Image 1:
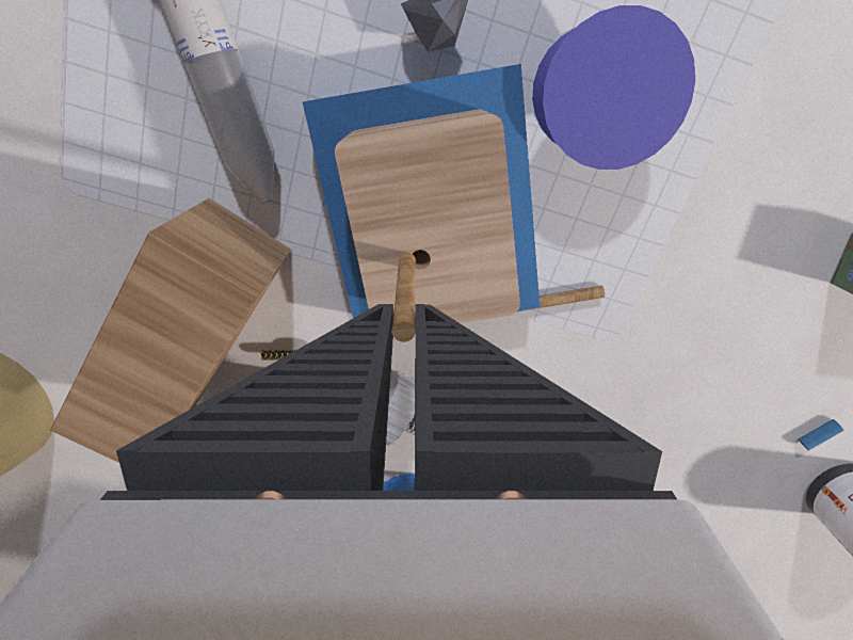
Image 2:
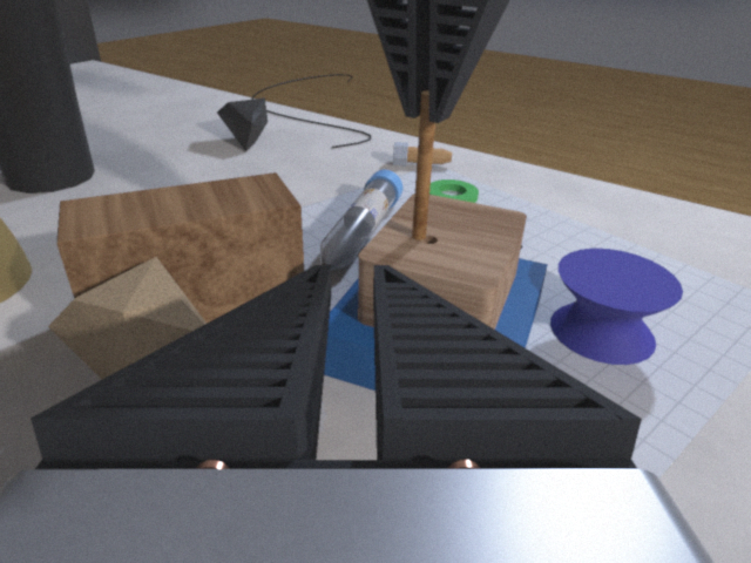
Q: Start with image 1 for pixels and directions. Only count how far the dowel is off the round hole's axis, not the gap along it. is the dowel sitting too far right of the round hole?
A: no
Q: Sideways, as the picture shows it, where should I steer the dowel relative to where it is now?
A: Further right
